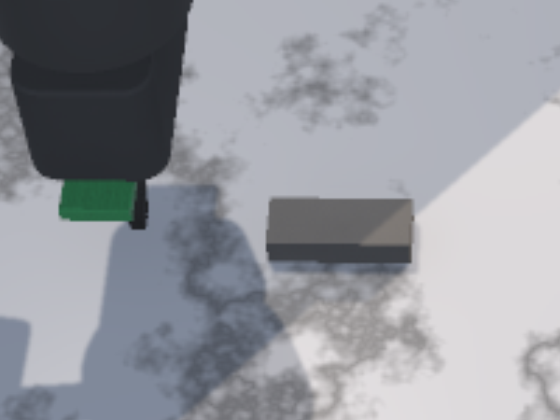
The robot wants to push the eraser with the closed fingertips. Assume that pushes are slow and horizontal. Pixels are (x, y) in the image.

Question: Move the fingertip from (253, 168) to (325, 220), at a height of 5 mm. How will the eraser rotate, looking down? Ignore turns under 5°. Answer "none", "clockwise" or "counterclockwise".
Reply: counterclockwise
